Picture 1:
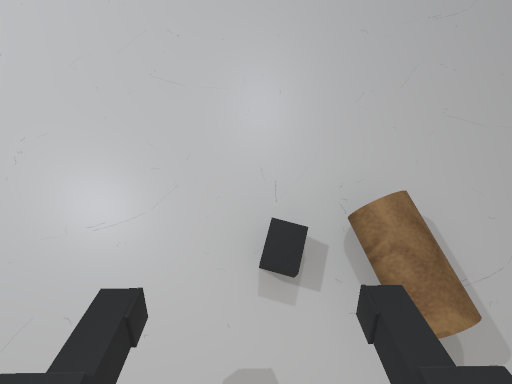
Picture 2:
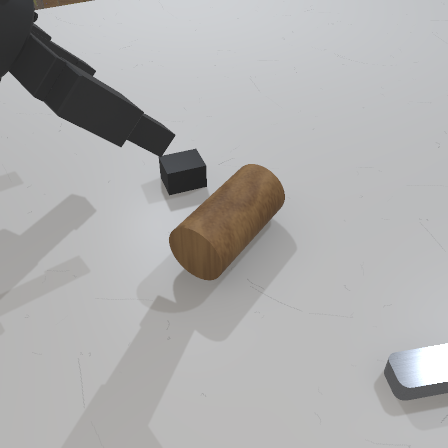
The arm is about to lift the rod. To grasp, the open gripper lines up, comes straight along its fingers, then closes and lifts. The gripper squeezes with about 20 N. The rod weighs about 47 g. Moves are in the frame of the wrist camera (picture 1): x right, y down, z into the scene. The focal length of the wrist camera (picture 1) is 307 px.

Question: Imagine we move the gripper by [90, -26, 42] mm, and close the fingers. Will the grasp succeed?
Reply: No.

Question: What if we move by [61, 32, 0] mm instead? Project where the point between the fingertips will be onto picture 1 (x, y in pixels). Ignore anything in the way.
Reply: [406, 381]

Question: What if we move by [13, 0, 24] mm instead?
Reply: [280, 282]
